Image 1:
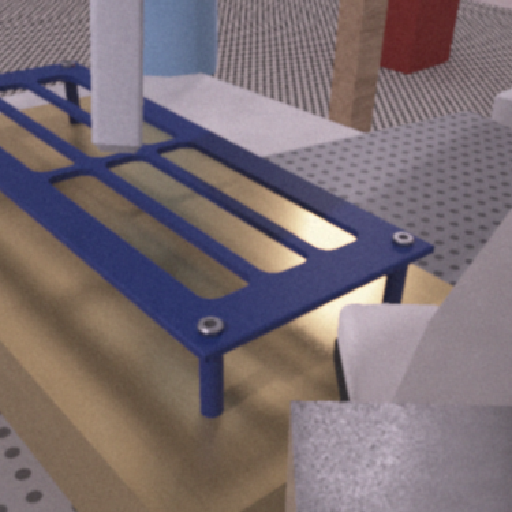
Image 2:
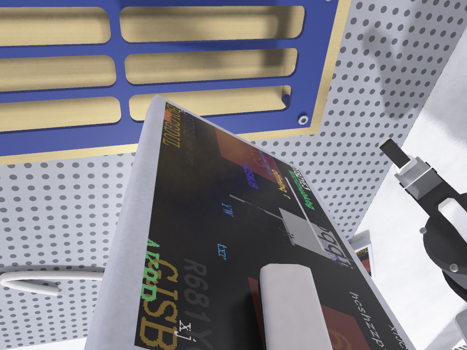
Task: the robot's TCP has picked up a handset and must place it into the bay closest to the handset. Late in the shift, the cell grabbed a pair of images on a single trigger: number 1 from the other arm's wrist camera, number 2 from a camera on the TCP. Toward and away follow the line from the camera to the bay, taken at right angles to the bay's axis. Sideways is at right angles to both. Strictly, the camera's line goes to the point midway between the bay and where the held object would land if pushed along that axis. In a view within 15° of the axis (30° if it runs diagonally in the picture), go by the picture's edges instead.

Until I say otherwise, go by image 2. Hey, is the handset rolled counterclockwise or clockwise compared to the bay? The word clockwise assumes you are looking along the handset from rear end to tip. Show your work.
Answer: Across its tip, its midline runs from (226, 148) to (233, 136)
Matched to the bay, that would run from (229, 148) to (229, 135)
So it's rolled about 29° clockwise
So: clockwise

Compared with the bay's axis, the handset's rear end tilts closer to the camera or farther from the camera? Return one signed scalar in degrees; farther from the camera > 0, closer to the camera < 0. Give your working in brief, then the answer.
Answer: If it were straight, the handset would be seen about 38° from end-on
It's seen about 23° from end-on
Its rear end leans 38 - 23 = 15° closer to the camera, so its tip points farther from the camera
So: -15

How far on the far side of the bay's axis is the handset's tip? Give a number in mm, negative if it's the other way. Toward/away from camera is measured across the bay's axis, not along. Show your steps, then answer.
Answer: Image 2: tip at (229, 142), bay at (215, 103)
Image 1: tip at (114, 129), bay at (139, 224)
Let g be the gap along the axis, d the offset away from image 2's camera, and s the offset to the right in image 2
s ≈ -1.6 mm
In image 2 it looks 15.9 mm out along the axis: 0.52 g + 0.85 d + 0.01 s = 15.9
In image 1 it looks 20.3 mm out along the axis: 0.88 g - 0.39 d - 0.27 s = 20.3
Solving: g = 24.3 mm, d = 3.9 mm
So: 3.9
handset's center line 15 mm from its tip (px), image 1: (113, 53)
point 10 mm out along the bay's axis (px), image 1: (135, 185)
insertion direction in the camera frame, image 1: [-0.04, 0.79, 0.61]
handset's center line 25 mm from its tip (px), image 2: (237, 170)
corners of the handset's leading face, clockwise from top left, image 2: (157, 97), (299, 170), (291, 180), (150, 110)
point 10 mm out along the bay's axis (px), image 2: (220, 115)
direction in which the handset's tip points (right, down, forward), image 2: [-0.12, -0.45, 0.88]
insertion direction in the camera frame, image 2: [-0.27, -0.61, 0.74]
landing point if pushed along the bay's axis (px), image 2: (215, 112)
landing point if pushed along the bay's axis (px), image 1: (124, 230)
